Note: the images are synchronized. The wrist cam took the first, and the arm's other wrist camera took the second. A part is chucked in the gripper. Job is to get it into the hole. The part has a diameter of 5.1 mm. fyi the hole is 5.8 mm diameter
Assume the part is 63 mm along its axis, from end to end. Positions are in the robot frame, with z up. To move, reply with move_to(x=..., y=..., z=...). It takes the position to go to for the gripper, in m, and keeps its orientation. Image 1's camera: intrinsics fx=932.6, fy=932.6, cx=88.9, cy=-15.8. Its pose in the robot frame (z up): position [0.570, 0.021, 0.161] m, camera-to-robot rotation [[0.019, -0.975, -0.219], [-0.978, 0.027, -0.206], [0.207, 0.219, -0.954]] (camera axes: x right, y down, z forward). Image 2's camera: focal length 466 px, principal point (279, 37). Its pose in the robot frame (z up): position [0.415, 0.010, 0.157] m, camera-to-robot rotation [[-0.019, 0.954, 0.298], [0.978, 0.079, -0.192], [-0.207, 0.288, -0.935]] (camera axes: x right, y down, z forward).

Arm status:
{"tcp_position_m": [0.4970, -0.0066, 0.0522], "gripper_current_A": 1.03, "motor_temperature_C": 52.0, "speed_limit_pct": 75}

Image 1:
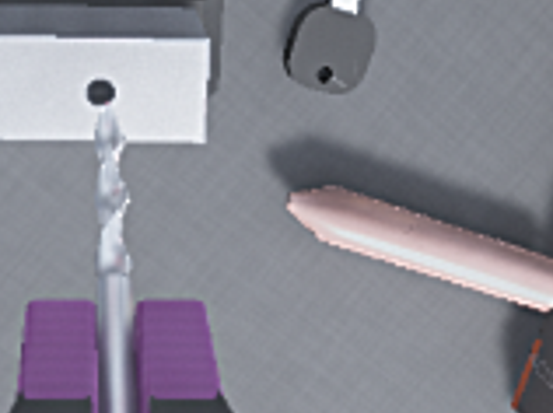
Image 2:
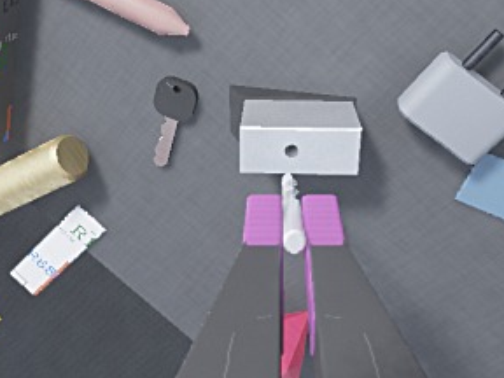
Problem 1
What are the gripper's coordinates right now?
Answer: [0.4970, -0.0066, 0.0522]
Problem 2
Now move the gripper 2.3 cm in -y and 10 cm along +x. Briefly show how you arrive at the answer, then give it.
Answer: Now at [0.4970, -0.0066, 0.0522]
Move by [0.1000, -0.0230, 0.0000]
x: 0.4970 + 0.1000 = 0.5970
y: -0.0066 - 0.0230 = -0.0296
z: 0.0522 + 0.0000 = 0.0522
Final answer: move_to(x=0.5970, y=-0.0296, z=0.0522)
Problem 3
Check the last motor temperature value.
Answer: 52.0 C
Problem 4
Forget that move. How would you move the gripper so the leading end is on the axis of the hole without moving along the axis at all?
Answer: move_to(x=0.4952, y=-0.0053, z=0.0519)
